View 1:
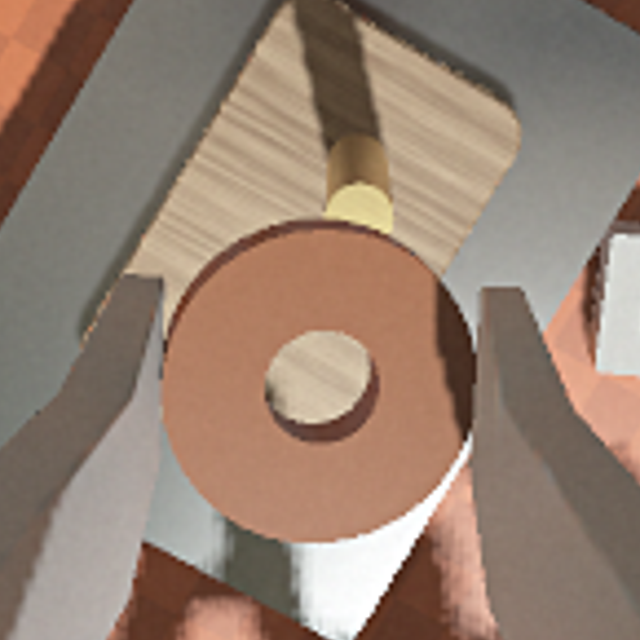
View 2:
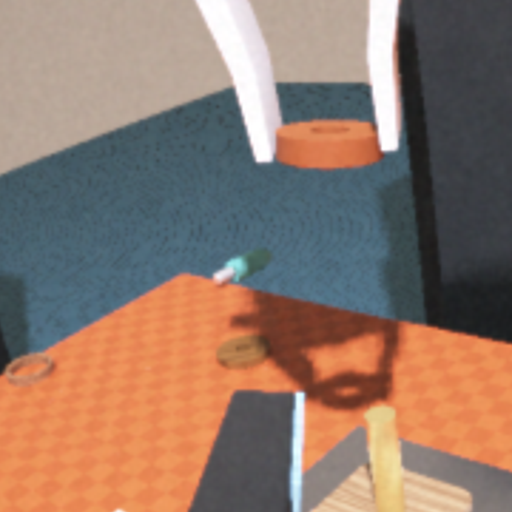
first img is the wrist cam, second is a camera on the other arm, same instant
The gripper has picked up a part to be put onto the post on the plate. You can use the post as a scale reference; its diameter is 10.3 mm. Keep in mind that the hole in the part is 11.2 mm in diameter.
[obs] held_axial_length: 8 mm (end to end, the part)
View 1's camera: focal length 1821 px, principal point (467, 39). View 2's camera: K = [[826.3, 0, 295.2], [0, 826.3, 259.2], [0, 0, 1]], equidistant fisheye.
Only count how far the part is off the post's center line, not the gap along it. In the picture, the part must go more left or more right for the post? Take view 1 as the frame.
More right
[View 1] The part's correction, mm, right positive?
5.2 mm
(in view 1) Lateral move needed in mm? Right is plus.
5.2 mm
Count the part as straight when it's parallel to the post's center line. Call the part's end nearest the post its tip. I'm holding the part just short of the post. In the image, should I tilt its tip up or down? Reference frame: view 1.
Up
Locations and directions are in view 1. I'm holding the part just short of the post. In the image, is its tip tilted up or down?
Down
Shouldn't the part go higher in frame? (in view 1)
No
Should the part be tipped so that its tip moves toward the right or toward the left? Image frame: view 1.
Its tip should move toward the right.
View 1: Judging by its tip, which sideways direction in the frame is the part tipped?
Left
